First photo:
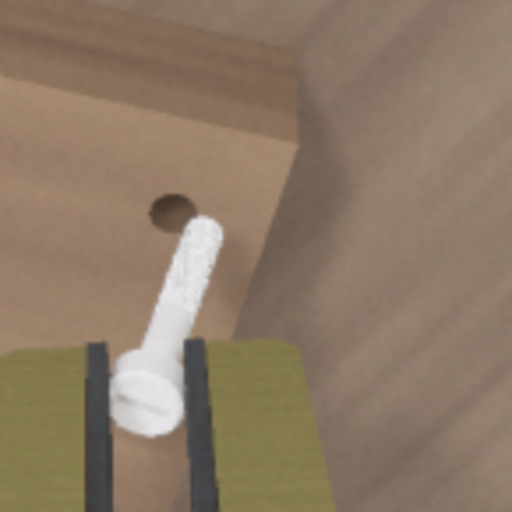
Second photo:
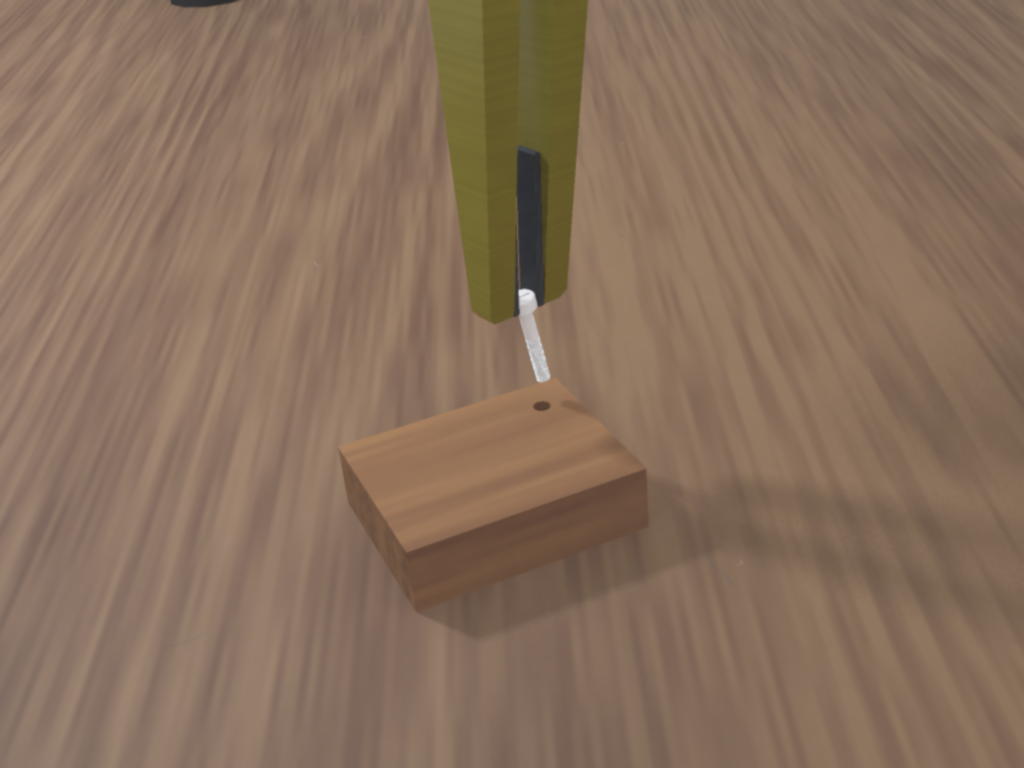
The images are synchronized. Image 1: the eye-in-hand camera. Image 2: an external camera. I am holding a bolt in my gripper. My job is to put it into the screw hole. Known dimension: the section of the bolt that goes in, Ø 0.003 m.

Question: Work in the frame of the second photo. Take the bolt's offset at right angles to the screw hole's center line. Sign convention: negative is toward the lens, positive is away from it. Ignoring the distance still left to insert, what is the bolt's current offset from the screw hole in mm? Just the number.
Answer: 3
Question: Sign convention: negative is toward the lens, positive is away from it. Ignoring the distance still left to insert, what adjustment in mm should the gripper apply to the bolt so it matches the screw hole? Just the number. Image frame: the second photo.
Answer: -3
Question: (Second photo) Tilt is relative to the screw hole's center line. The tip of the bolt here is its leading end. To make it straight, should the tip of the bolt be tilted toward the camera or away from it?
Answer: The tip should be tilted 6° toward the camera.
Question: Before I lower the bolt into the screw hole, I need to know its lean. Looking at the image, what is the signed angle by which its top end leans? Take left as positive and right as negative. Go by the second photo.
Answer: 9°
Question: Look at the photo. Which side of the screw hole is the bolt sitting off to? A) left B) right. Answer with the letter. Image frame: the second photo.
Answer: B
